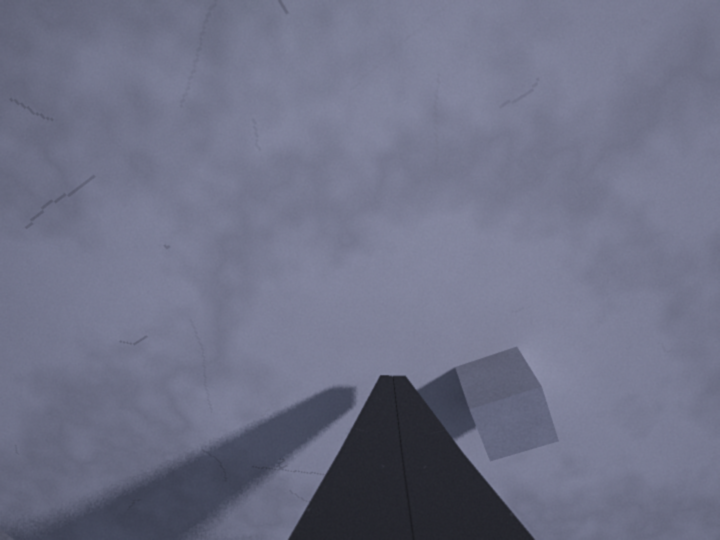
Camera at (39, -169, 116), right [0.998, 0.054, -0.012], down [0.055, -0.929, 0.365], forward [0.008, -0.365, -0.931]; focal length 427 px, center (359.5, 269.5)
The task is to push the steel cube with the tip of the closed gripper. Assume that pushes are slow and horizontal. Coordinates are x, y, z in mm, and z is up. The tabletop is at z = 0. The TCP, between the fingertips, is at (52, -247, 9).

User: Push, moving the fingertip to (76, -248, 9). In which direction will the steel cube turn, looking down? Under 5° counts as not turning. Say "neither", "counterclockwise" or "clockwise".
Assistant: clockwise

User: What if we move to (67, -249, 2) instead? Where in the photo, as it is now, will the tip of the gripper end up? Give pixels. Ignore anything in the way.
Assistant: (437, 379)

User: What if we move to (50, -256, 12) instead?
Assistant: (386, 411)
